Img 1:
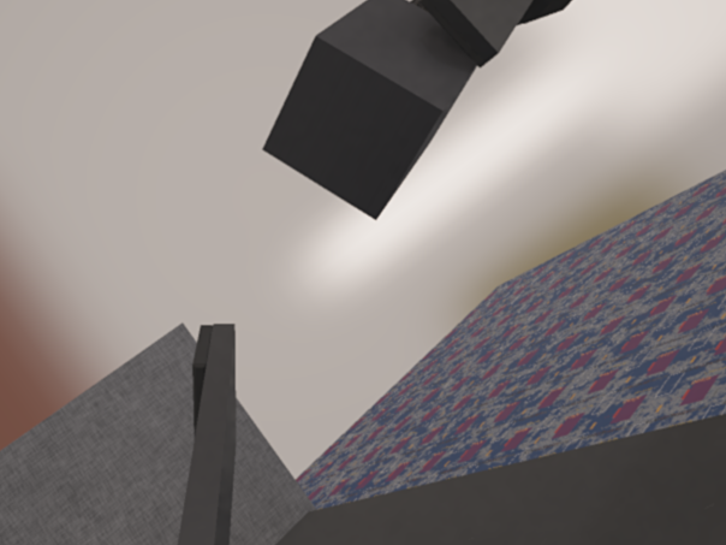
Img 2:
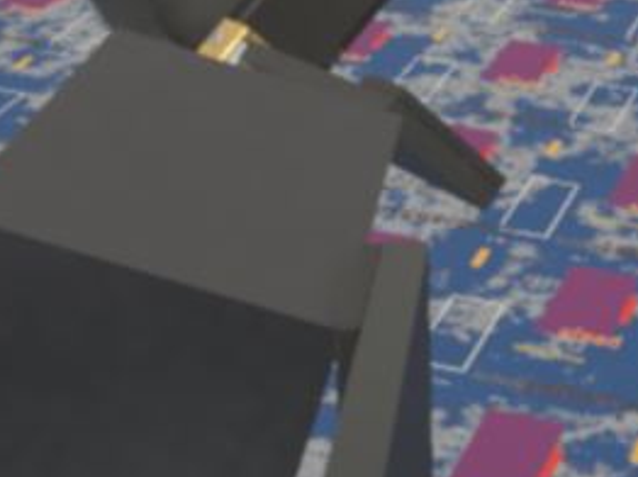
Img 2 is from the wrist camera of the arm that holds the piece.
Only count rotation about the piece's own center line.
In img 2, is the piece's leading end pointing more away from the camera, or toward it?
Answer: away

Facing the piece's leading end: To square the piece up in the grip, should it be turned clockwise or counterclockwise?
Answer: clockwise
